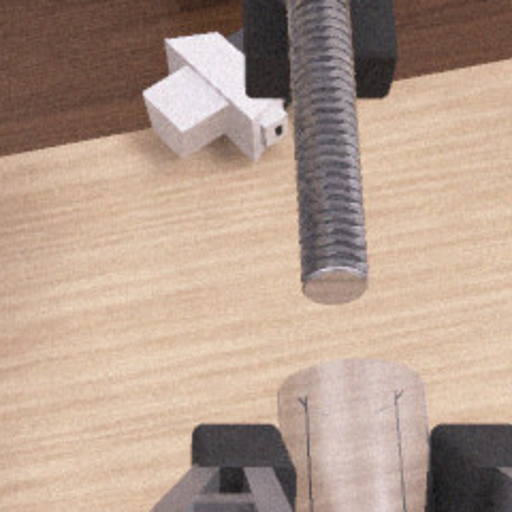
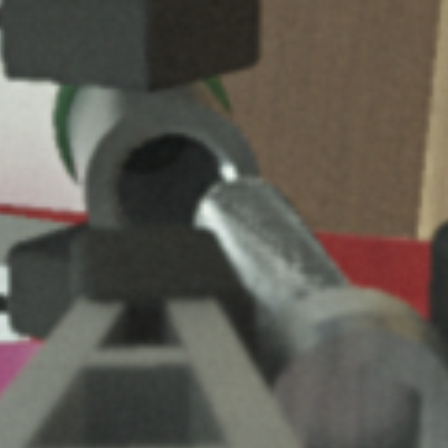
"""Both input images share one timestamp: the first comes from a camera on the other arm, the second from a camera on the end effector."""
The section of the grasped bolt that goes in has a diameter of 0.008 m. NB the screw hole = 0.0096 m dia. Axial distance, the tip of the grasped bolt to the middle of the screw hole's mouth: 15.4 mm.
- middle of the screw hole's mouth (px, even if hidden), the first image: (350, 392)
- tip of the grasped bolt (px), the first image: (335, 289)
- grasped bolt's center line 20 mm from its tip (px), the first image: (326, 145)
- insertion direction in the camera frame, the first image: [0.00, 0.93, -0.37]
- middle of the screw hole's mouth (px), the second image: (172, 189)
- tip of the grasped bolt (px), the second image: (243, 223)
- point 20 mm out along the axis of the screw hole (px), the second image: (194, 238)
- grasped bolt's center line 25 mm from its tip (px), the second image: (289, 299)
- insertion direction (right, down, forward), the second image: [-0.01, -0.27, 0.96]
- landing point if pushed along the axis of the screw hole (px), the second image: (222, 186)
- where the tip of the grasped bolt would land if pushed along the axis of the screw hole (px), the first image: (343, 410)

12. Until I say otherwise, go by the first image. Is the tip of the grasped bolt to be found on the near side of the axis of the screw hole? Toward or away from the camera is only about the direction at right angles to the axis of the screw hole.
no

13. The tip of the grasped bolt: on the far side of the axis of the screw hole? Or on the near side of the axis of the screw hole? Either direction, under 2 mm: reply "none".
far side
